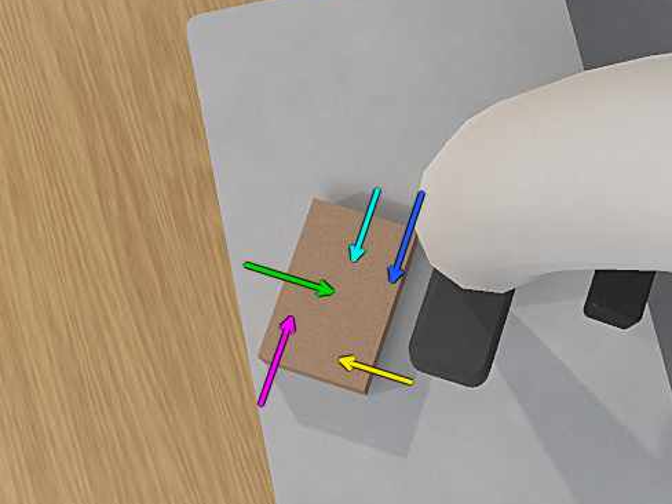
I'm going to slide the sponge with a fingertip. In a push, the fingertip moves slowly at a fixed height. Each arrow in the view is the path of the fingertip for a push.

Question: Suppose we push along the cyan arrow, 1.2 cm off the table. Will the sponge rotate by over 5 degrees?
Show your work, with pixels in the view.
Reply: The push goes from (377, 189) to (353, 259).
In the view, it goes mostly down.
The center of mass is at (340, 297).
The push's line passes through the center of mass.
Pushing down, through the center of mass, slides it with almost no turn.
Answer: No
